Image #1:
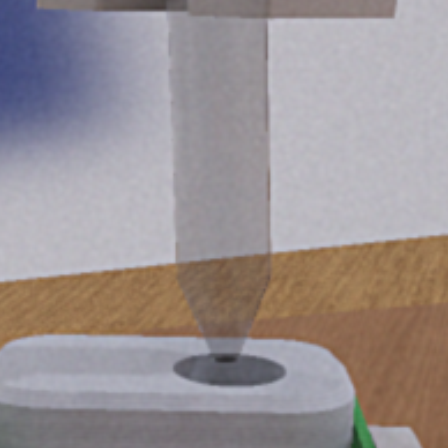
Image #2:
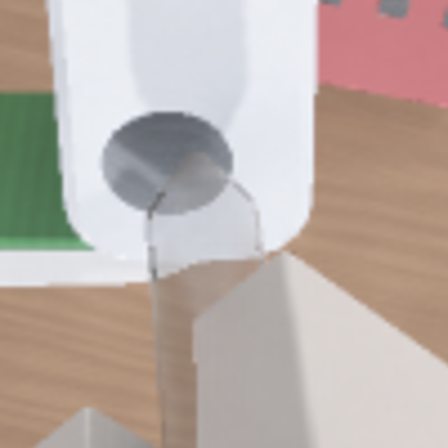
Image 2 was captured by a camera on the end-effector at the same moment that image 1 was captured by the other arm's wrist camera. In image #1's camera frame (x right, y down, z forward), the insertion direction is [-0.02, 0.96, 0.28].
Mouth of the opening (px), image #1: (229, 369)
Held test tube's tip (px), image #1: (225, 359)
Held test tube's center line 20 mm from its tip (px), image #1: (221, 169)
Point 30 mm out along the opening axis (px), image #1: (240, 73)
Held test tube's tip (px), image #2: (196, 162)
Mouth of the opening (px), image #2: (167, 164)
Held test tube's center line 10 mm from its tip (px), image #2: (203, 231)
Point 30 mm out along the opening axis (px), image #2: (166, 403)
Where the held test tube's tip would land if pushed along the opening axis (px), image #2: (196, 160)
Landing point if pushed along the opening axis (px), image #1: (225, 362)

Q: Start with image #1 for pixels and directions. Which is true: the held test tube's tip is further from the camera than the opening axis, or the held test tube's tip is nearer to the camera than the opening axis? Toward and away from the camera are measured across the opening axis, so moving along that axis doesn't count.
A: Further

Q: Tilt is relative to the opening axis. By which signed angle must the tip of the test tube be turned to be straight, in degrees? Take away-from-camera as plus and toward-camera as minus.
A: +3°

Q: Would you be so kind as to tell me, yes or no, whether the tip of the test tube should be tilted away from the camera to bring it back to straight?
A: Yes

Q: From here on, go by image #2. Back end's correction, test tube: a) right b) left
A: b

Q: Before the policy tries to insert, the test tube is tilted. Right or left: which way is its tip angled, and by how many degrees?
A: Left, 3 degrees

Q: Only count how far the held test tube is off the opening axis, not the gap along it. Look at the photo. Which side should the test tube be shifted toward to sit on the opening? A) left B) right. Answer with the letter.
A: A

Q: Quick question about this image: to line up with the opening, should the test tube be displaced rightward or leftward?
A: It should be displaced leftward.

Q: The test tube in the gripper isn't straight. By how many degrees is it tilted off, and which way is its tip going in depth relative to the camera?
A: 3°, tip away from the camera

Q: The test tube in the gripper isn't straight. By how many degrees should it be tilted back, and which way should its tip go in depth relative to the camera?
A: 3°, tip toward the camera
